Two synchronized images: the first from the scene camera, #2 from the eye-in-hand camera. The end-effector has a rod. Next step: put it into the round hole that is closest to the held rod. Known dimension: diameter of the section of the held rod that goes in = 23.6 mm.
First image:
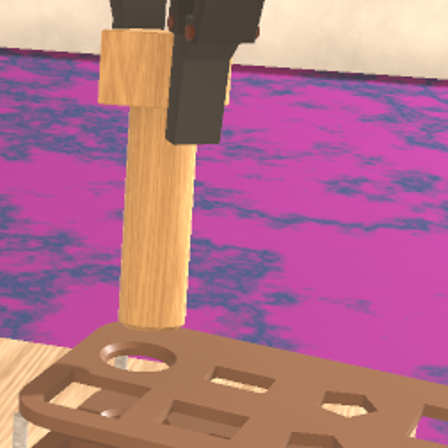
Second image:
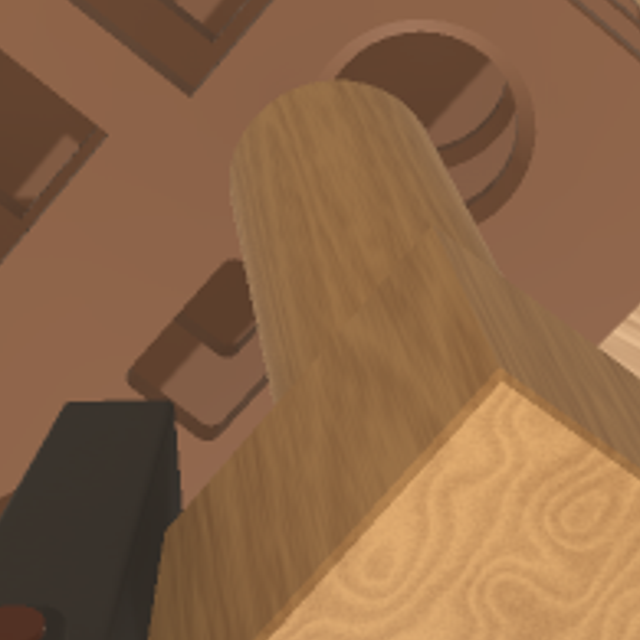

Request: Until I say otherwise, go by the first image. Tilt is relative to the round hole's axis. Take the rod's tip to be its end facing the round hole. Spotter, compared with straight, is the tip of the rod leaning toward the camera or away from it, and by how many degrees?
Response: Toward the camera, 10°
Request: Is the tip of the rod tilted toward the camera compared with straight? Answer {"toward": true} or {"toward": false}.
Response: {"toward": true}
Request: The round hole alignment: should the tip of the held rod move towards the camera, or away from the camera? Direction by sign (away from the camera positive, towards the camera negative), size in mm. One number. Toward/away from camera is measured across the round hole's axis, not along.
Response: 9.4
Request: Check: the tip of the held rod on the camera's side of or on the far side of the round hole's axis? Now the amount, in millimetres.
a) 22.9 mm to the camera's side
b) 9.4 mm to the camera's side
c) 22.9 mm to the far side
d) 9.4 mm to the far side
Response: b
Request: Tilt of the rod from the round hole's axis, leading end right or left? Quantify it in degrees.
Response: 1° right
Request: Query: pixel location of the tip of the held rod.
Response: (151, 325)
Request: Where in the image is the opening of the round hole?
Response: (138, 356)
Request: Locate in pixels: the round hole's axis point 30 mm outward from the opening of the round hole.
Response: (144, 278)
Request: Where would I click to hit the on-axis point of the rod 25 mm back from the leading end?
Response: (155, 256)
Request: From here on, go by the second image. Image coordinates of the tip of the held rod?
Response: (331, 173)
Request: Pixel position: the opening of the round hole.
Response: (419, 131)
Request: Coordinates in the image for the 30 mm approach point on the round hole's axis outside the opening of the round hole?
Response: (419, 213)
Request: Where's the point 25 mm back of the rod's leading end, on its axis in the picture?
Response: (361, 256)
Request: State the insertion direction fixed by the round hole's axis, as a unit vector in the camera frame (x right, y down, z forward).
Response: [0.07, -0.35, 0.94]
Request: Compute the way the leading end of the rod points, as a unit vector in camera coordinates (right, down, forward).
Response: [-0.10, -0.38, 0.92]
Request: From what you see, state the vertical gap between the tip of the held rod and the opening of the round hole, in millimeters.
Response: 15.9
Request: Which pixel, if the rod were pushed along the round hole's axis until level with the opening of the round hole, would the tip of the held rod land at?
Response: (336, 133)
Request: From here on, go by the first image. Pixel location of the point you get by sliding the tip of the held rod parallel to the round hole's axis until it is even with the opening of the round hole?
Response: (147, 367)
